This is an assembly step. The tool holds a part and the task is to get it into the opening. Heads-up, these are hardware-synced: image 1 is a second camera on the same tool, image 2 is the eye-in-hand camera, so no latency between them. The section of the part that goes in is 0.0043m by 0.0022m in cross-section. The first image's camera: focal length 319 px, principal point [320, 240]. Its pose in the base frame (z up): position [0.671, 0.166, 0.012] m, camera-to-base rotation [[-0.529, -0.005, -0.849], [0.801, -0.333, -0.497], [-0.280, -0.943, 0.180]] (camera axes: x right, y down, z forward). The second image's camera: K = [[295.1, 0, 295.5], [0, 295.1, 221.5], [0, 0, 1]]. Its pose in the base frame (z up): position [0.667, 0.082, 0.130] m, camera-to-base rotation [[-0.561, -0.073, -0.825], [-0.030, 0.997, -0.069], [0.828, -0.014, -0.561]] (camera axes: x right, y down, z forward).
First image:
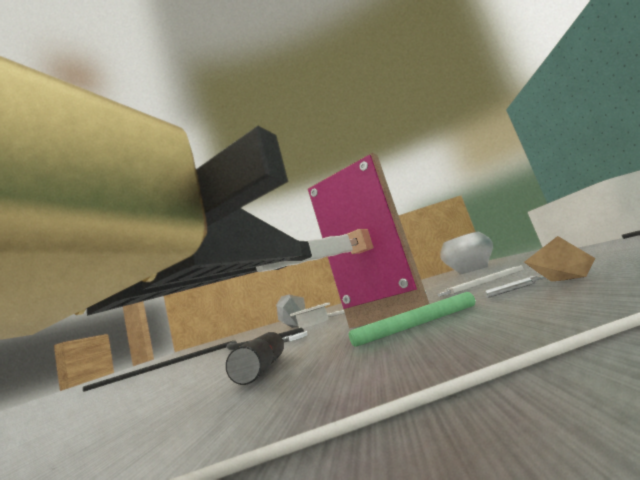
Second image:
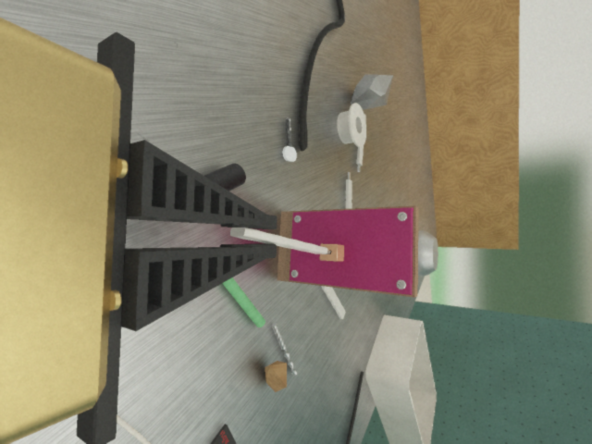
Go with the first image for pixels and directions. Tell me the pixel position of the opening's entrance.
[355, 241]

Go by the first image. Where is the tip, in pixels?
[355, 241]

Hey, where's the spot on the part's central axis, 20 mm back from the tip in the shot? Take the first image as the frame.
[336, 245]

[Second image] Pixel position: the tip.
[327, 252]

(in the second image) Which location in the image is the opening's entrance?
[328, 252]

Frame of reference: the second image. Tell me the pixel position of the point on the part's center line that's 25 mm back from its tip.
[305, 247]

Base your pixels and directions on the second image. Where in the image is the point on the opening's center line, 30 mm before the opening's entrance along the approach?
[303, 250]

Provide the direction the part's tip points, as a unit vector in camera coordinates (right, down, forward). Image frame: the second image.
[0.60, 0.20, 0.77]

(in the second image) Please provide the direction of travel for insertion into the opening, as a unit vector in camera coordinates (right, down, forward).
[0.56, 0.12, 0.82]

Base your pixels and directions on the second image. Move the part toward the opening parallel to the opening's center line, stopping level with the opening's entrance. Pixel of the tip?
[328, 252]

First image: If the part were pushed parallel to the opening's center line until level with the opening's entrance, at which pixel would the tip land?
[355, 241]

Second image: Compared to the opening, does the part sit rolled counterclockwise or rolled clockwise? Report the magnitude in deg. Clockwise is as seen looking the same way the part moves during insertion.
Can't tell exactly from this view: probably between 11° clockwise and 25° counterclockwise. I'd look again from closer, or from another side.

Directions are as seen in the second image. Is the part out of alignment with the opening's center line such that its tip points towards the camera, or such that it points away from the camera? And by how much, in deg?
4° towards

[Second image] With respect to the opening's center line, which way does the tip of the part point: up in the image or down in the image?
down

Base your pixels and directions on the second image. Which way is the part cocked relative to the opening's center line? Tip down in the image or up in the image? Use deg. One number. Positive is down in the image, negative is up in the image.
5
